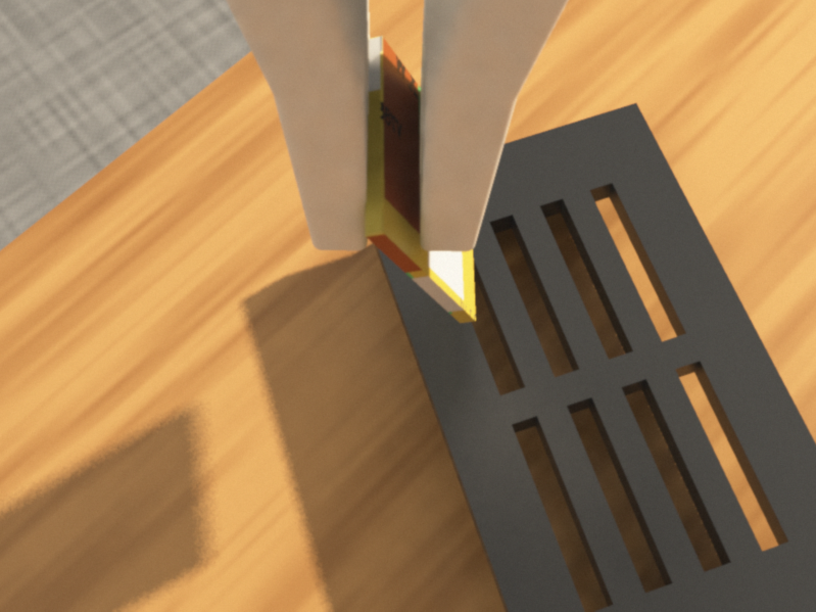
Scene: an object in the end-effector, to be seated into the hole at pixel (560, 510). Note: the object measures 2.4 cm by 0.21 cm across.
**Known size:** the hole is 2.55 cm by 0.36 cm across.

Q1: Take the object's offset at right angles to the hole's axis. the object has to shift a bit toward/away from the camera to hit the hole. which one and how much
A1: toward, 31.5 mm
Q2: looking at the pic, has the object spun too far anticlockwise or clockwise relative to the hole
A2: clockwise
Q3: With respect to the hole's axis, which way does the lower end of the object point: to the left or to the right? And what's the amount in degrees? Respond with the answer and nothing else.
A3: Right, 17.0°
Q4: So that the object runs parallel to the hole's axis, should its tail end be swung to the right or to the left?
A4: Right
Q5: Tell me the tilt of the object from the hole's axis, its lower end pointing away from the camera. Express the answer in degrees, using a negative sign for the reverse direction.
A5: 7.8
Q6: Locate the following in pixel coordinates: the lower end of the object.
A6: x=464, y=236
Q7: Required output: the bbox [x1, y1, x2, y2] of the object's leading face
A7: [454, 153, 476, 323]
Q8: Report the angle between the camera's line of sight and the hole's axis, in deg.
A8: 14.7°
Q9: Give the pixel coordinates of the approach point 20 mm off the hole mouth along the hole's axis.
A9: x=572, y=466
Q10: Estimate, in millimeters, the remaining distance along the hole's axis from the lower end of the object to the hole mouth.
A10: Unclear from nearly end-on: about 7 to 23 mm. A look from the side would settle it.
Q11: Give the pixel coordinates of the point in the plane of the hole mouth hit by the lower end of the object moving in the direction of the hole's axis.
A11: x=465, y=278
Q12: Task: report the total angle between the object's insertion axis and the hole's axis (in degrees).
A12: 18.6°
